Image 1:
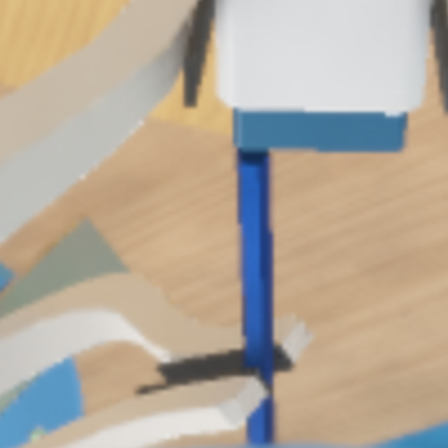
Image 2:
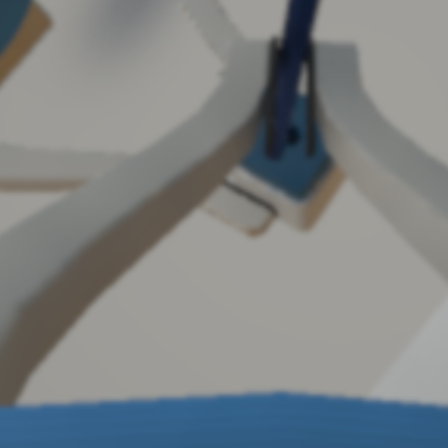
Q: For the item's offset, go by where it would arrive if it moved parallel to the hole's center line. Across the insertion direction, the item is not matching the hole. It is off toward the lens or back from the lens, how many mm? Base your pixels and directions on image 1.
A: Back from the lens, 2 mm.

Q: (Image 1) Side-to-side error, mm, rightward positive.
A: -8 mm

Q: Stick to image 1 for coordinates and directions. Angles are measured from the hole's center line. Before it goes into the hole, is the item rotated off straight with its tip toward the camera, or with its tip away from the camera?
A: It's rotated with its tip toward the camera.

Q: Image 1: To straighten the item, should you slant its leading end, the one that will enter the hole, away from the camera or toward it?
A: away
